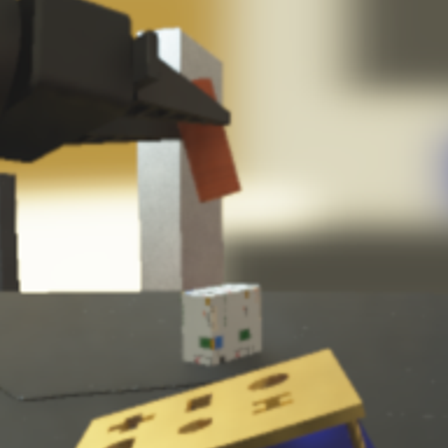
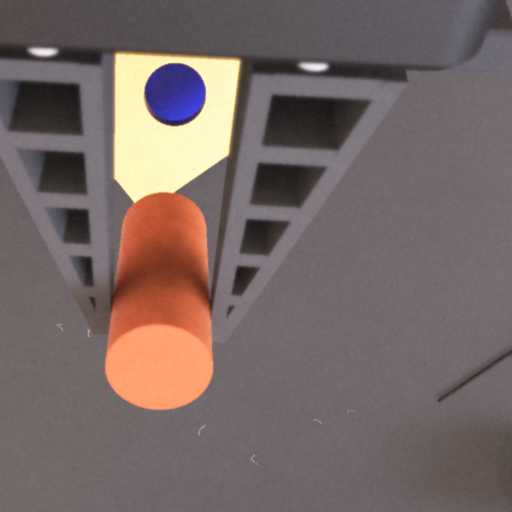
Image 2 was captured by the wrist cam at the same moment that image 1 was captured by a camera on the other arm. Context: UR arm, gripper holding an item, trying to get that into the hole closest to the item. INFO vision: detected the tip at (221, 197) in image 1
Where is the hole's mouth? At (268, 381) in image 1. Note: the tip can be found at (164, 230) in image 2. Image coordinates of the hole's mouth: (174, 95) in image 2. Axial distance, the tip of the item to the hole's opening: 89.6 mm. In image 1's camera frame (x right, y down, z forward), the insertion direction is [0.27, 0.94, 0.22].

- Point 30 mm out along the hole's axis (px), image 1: (250, 322)
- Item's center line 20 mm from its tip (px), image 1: (209, 155)
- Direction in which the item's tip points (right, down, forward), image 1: [0.26, 0.95, 0.18]
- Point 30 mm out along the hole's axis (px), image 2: (172, 126)
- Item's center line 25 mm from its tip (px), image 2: (161, 285)
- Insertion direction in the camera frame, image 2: [0.06, -0.60, 0.80]
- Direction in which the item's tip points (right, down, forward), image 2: [0.05, -0.63, 0.78]
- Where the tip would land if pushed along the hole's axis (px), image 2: (172, 111)
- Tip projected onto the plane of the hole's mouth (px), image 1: (275, 377)
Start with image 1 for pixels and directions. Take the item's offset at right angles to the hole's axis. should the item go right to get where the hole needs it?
no
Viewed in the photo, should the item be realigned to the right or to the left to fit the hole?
Left
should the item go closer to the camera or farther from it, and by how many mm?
closer to the camera, 4 mm
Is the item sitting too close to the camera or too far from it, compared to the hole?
Too far
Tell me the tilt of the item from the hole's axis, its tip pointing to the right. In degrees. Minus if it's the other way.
-1
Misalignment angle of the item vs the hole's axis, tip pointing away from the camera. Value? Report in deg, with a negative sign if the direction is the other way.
-2
